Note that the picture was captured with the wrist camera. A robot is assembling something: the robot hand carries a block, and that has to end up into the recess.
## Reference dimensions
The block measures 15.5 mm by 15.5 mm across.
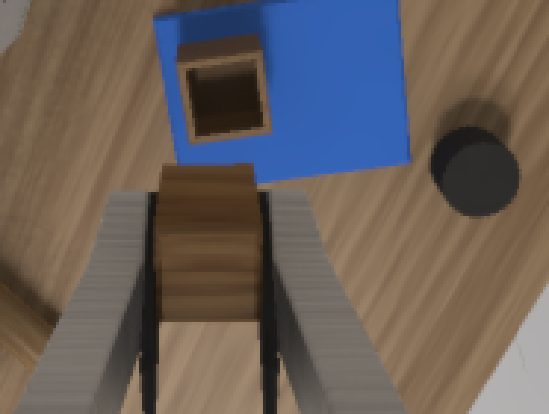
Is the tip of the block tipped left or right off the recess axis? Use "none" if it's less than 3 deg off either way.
none

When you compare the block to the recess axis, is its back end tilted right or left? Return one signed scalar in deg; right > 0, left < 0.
0

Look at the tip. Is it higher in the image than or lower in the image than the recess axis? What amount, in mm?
3.3 mm lower

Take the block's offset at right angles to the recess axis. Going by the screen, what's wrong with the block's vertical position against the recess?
It's low

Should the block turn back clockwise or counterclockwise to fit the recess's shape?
counterclockwise

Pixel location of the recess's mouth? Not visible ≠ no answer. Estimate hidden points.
(224, 98)

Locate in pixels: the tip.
(208, 204)

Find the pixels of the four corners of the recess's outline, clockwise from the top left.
(184, 69), (255, 59), (263, 127), (195, 137)

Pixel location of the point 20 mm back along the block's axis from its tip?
(208, 247)

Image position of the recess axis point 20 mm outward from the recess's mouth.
(226, 121)

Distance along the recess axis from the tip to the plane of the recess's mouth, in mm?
Unclear when looking along the axis: roughly 49 to 74 mm. A look from the side would help.

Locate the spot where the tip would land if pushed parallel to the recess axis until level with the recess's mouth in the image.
(207, 112)
